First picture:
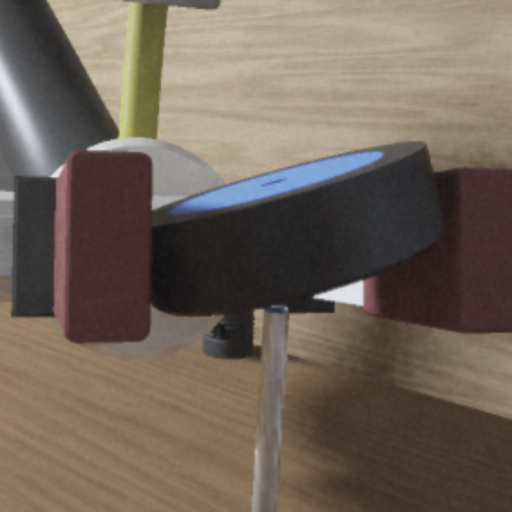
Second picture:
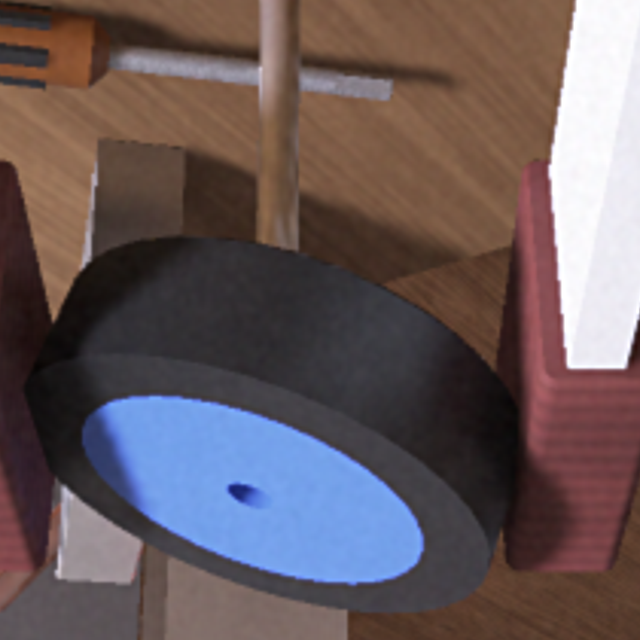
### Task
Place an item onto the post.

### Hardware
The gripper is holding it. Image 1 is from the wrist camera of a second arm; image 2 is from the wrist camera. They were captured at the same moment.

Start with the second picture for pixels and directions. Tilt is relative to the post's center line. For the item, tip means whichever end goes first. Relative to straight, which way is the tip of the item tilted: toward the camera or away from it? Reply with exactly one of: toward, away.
away
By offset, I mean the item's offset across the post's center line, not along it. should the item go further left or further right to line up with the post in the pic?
further left
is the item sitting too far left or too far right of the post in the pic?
too far right
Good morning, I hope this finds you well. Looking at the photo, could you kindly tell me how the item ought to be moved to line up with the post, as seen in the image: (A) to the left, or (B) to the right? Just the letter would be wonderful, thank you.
A
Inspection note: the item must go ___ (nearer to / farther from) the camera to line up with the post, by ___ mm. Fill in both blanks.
Nearer to, 2.8 mm
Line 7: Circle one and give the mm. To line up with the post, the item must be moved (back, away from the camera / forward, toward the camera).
Forward, toward the camera, 2.8 mm
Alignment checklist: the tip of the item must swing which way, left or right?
left
